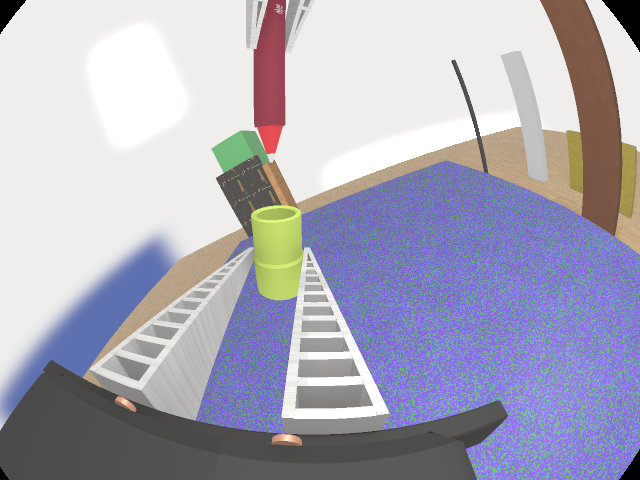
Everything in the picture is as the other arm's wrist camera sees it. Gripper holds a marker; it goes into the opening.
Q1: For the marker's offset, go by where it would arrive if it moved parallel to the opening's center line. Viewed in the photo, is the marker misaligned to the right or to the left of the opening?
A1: Left
